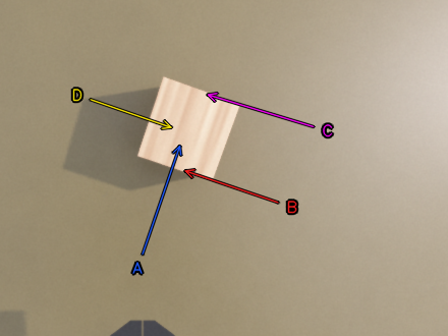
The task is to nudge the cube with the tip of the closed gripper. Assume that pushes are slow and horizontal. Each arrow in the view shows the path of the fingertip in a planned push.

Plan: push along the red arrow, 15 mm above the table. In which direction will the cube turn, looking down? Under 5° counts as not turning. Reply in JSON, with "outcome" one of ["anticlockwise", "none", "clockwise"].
{"outcome": "clockwise"}

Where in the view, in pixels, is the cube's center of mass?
[184, 131]

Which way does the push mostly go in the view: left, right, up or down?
left

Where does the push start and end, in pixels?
From [278, 202] to [185, 171]
